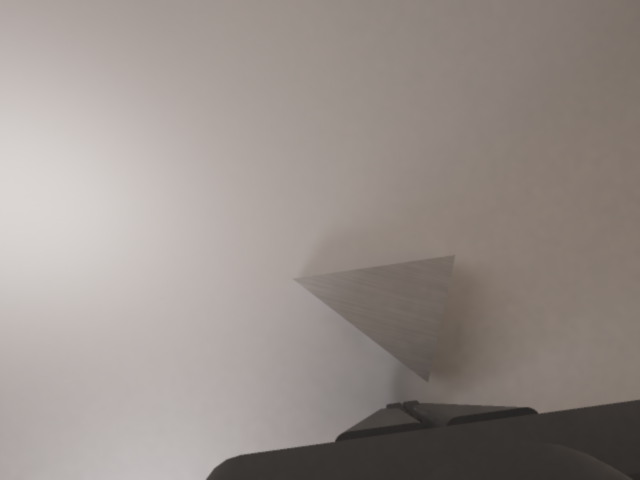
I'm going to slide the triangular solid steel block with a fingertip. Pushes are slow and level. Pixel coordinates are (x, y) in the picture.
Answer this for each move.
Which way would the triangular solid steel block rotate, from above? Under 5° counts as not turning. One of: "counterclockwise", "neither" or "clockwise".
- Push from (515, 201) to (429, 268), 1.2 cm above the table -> neither
